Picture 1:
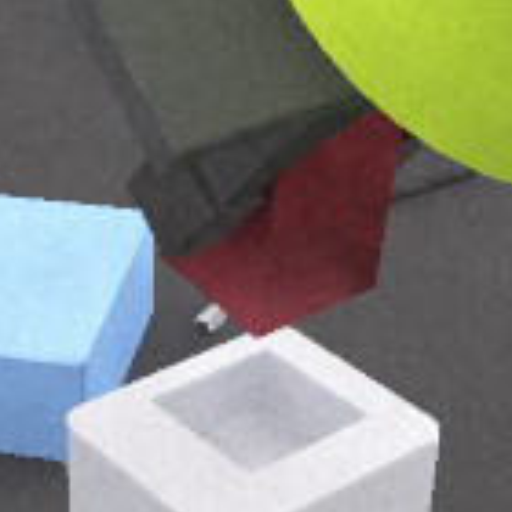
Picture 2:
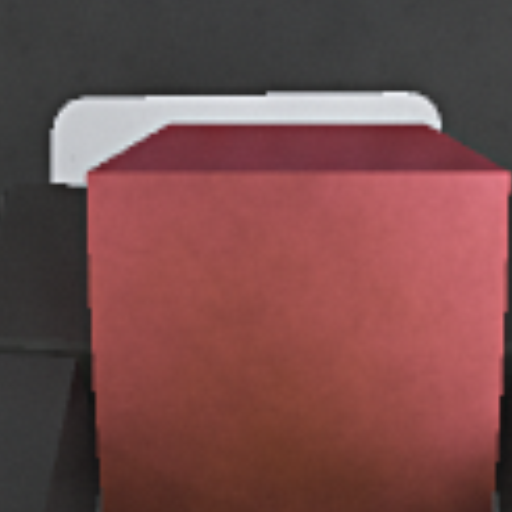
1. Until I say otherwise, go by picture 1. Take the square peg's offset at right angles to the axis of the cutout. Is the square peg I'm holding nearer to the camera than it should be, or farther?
It's farther than it should be.
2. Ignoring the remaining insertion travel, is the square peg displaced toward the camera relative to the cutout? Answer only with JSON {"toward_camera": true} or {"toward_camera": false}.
{"toward_camera": false}
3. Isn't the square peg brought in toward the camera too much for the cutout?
No
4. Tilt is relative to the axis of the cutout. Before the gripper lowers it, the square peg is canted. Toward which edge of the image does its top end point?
Right
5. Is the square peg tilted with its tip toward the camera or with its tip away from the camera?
It's tilted 7° with its tip away from the camera.
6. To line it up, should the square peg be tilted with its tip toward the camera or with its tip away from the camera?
Tilt it 7° with its tip toward the camera.
